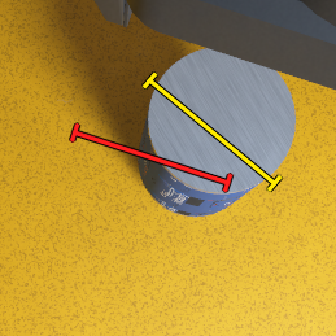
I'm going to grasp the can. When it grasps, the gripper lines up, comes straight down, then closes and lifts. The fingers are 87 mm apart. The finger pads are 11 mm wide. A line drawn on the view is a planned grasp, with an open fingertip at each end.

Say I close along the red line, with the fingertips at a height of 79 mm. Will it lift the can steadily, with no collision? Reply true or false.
false
